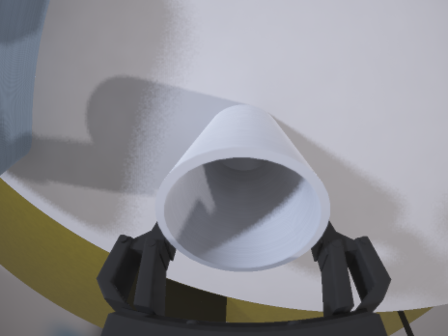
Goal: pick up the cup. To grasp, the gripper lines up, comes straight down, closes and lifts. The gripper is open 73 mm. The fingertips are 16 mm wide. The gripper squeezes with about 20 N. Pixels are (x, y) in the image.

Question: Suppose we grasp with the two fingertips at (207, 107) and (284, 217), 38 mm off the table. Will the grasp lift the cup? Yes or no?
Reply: Yes
